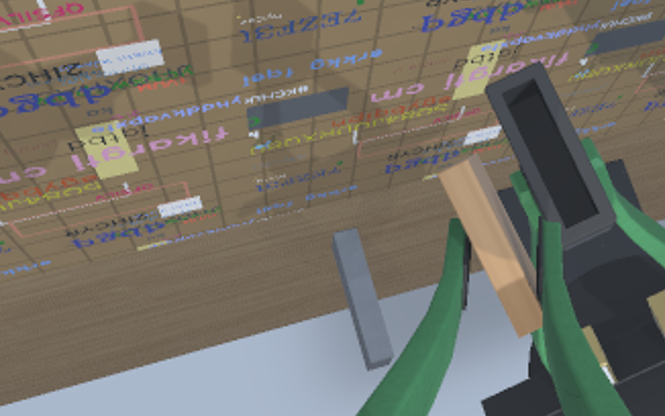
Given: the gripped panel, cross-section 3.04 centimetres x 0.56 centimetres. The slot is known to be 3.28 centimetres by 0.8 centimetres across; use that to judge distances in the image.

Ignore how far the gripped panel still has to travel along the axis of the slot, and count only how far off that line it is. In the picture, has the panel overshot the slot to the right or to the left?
It has overshot to the left.
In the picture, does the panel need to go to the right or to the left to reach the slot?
It needs to go to the right.
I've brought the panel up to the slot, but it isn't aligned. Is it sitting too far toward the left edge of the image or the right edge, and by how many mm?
The left edge, 11.3 mm
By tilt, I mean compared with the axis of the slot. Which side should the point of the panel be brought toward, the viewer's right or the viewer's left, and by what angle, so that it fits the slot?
The viewer's right, 4°
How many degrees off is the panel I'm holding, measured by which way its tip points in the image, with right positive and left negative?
-4°
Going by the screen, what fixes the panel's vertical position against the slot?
Bring it higher
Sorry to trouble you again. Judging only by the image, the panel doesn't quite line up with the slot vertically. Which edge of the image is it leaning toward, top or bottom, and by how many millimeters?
Bottom, 15.1 mm
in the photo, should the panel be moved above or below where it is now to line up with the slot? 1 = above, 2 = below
1
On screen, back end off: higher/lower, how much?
Lower, 8°
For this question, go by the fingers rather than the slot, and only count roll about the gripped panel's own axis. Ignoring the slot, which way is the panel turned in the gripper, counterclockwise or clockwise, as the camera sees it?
It's turned counterclockwise in the gripper.
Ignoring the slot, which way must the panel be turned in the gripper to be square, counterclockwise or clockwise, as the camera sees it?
It must be turned clockwise in the gripper.
